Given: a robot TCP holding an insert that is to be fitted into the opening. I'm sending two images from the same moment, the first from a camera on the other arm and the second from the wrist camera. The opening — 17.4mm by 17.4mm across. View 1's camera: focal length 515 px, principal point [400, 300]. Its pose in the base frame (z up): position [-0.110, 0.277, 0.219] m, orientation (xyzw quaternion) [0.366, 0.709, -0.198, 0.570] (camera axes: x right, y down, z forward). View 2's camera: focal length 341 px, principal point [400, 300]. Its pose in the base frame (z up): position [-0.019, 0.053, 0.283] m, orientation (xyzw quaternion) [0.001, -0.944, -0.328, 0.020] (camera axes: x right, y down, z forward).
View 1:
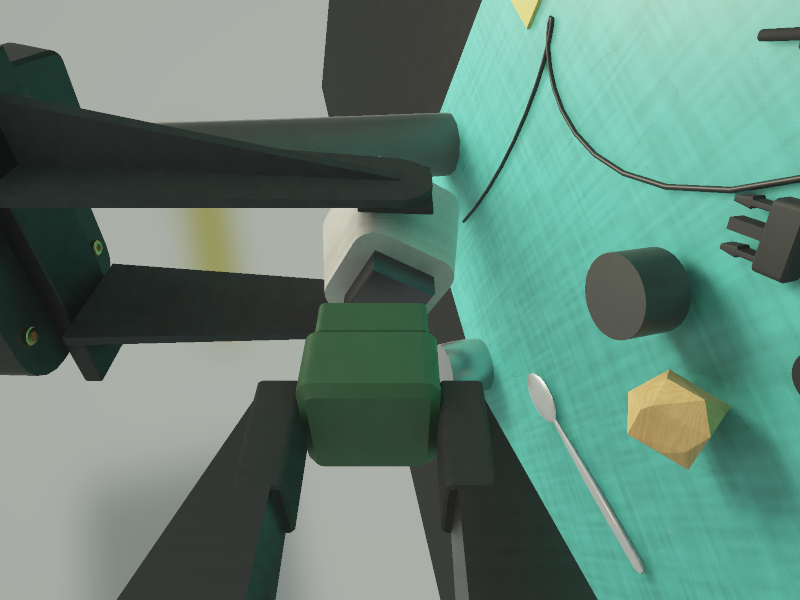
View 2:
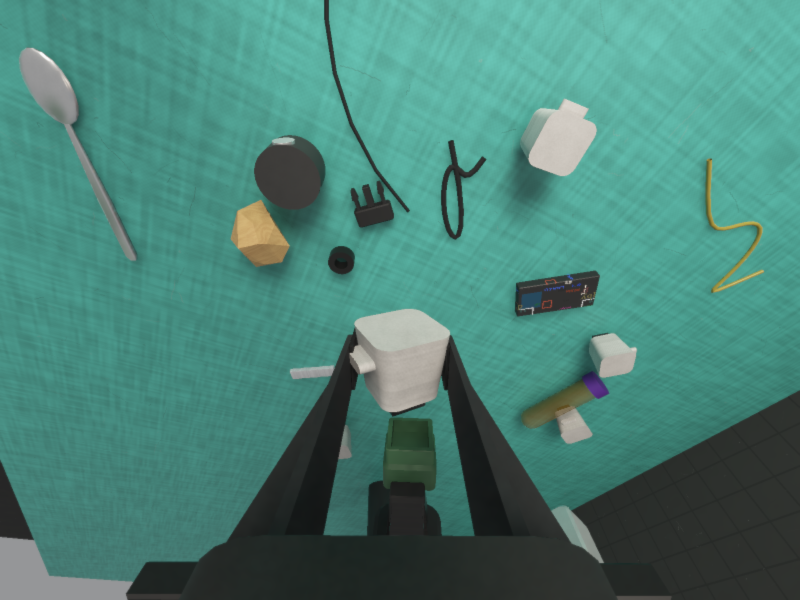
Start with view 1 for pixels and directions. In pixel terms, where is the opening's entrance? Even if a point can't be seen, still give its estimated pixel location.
[374, 339]
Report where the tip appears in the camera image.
[388, 305]
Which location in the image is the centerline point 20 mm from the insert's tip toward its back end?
[389, 256]
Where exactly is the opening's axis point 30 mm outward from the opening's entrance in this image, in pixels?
[378, 255]
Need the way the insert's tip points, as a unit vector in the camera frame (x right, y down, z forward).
[0.00, 0.66, -0.75]
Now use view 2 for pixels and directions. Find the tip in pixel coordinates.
[400, 401]
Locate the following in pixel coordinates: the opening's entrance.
[410, 433]
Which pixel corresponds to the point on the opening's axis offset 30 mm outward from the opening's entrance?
[411, 379]
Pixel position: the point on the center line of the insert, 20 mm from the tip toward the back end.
[400, 364]
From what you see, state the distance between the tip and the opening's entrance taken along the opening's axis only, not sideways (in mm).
16.3 mm
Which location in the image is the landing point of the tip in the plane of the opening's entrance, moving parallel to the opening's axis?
[400, 428]
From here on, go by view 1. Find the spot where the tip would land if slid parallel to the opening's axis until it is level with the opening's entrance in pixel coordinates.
[386, 354]
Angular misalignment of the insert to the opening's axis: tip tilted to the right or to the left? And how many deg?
0 deg
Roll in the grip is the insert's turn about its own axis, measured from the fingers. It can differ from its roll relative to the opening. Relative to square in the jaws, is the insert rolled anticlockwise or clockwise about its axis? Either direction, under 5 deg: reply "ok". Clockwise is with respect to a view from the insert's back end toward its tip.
Anticlockwise
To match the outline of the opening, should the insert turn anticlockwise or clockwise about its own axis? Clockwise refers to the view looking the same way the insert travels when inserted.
Clockwise
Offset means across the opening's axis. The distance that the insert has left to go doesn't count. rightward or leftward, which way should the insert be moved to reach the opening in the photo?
leftward
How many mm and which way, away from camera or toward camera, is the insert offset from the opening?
4.7 mm away from the camera.
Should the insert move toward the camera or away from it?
toward
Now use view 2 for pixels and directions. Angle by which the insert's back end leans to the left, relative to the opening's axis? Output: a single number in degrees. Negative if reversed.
0
